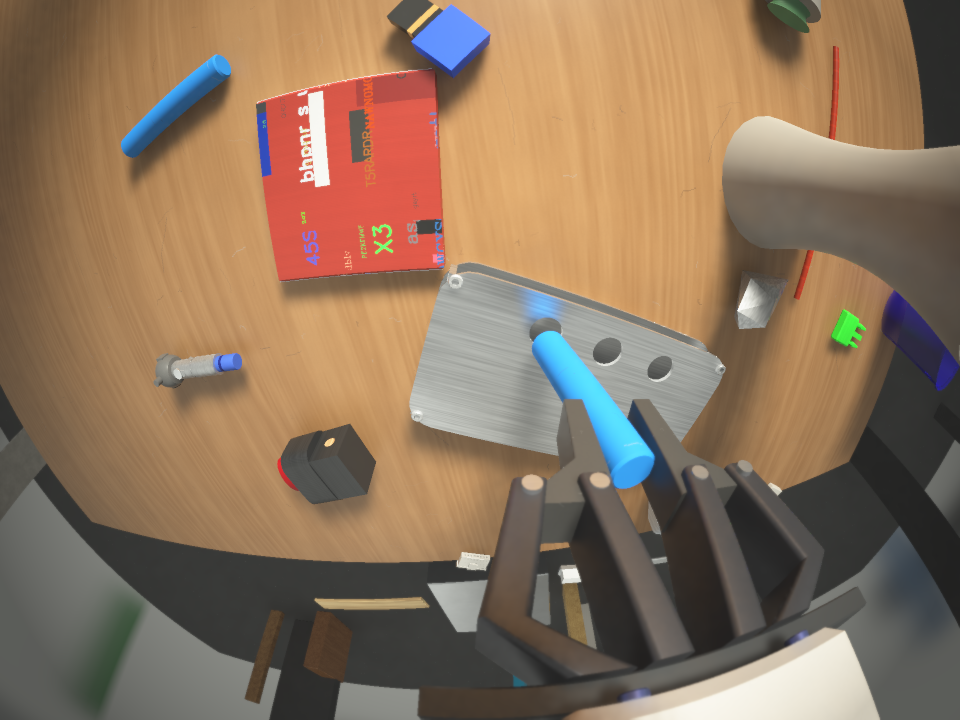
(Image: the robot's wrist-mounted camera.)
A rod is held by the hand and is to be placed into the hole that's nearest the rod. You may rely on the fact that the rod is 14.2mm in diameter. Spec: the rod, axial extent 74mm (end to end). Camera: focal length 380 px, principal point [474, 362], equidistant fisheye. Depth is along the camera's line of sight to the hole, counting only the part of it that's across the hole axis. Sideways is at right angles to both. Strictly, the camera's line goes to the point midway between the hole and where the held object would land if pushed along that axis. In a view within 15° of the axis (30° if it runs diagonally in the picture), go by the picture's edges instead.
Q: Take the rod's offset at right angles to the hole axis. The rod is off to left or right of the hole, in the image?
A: Left

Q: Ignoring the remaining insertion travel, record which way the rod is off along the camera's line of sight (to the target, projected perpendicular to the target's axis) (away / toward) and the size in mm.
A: Away, 1.7 mm

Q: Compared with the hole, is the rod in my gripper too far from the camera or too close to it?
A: It's too far from the camera.

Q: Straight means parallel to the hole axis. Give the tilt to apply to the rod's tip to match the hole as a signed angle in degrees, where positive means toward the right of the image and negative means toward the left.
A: +9°

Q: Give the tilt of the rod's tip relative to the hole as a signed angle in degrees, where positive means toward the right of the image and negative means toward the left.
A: -9°

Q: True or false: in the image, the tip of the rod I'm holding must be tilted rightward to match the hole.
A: True

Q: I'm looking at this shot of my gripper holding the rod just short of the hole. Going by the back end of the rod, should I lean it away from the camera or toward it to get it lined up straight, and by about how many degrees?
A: Toward the camera, 4°
